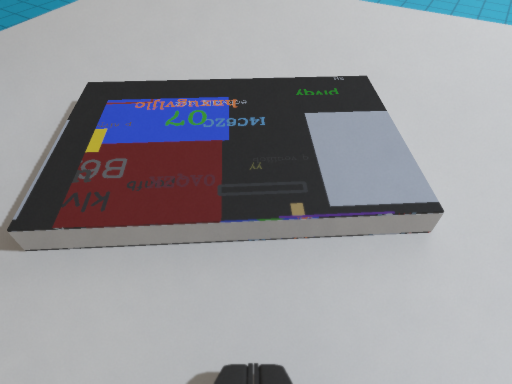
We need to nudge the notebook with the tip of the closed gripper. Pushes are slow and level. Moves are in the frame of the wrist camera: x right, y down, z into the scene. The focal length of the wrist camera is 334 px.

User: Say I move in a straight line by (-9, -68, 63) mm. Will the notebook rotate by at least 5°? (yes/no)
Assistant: no

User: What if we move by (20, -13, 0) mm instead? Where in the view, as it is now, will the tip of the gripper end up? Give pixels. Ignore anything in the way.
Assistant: (327, 323)

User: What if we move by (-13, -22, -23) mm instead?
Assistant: (189, 319)
